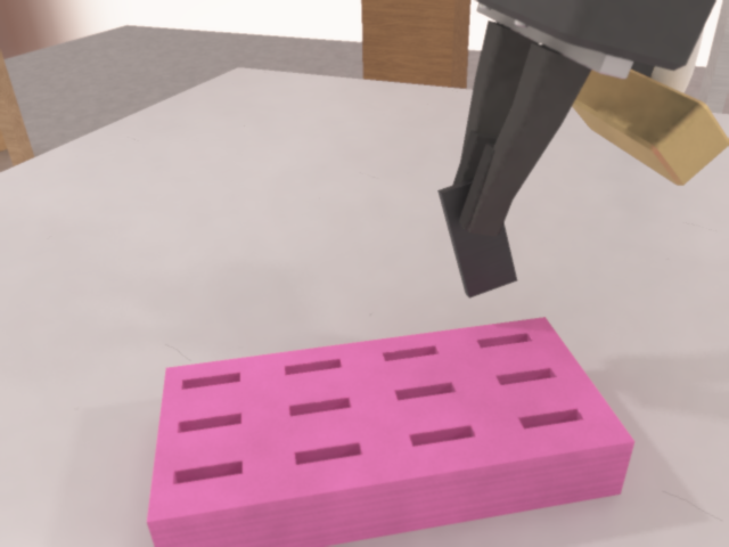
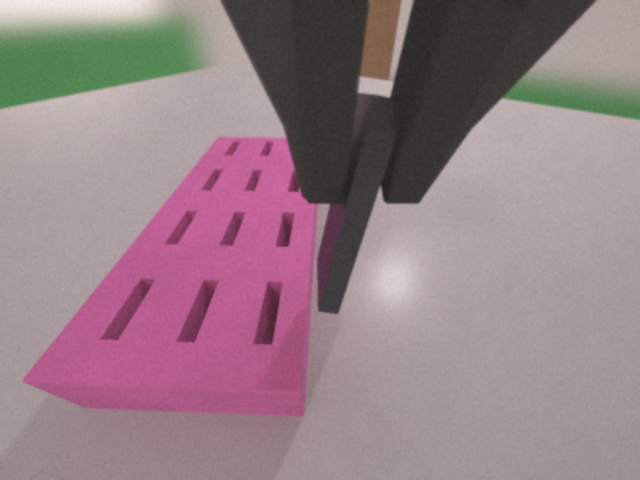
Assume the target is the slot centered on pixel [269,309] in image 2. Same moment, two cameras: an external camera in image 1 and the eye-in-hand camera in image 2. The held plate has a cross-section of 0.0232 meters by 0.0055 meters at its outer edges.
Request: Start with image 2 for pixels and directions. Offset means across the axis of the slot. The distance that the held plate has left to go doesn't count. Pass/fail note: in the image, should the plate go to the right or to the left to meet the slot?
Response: To the left
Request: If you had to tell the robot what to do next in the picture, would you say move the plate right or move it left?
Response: I'd say move it left.
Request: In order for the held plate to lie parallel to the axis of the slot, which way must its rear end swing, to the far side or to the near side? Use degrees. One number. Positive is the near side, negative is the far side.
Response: +11
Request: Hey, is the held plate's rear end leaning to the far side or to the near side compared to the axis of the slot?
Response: Far side
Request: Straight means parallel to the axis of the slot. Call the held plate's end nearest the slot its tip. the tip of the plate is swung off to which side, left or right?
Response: left
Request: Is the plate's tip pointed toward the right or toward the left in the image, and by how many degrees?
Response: Toward the left, 13°
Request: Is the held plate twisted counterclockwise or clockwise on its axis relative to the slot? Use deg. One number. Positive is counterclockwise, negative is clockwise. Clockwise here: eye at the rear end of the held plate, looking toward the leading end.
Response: +2
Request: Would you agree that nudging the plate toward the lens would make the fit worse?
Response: Yes
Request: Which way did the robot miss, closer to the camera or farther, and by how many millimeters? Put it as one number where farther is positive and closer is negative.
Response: -3.5 mm
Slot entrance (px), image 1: [504, 340]
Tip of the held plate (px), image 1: [491, 287]
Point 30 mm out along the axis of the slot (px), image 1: [510, 282]
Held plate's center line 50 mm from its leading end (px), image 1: [465, 183]
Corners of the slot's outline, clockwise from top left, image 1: [476, 339], [527, 332], [532, 340], [480, 347]
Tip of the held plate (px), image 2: [326, 283]
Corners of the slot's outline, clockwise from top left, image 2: [267, 281], [282, 281], [272, 344], [253, 343]
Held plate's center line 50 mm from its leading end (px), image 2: [376, 99]
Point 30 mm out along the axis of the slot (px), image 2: [253, 249]
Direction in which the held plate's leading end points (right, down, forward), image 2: [-0.20, 0.85, 0.48]
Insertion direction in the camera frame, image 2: [0.00, 0.73, 0.68]
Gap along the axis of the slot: 15.2 mm
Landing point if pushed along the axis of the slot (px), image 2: [325, 310]
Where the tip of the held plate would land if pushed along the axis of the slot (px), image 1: [488, 315]
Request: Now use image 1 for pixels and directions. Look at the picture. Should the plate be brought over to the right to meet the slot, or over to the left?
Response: right
